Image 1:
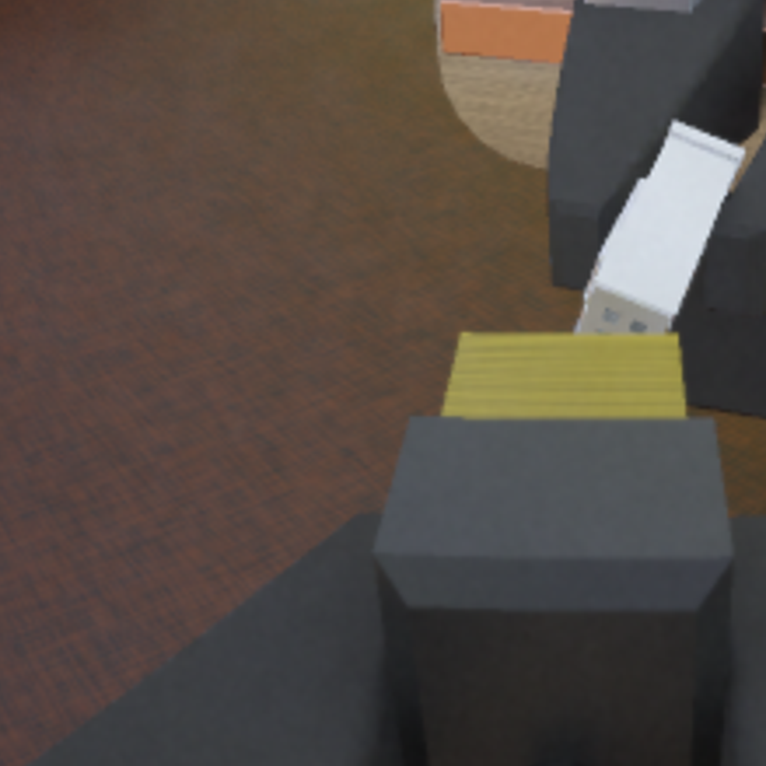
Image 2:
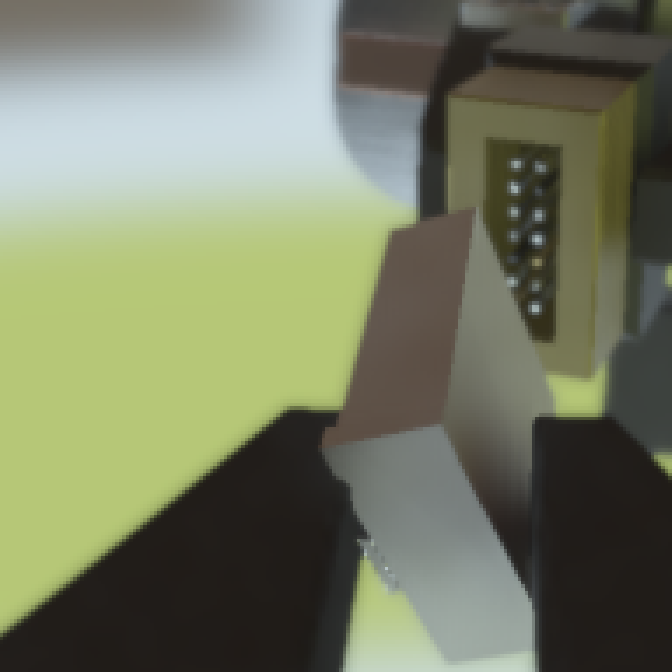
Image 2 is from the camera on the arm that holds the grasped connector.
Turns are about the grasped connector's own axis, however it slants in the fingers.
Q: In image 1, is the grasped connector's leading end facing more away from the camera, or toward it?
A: Toward

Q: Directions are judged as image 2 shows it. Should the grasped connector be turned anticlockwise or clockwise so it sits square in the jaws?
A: Clockwise

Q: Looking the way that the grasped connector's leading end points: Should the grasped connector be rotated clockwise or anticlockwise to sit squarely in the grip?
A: Clockwise

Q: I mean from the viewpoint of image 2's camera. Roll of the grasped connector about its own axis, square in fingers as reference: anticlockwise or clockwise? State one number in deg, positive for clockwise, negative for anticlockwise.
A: -20.1

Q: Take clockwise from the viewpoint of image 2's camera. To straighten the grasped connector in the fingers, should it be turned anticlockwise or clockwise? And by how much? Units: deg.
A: Clockwise, 20.1 deg

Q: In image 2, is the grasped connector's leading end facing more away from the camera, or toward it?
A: Away
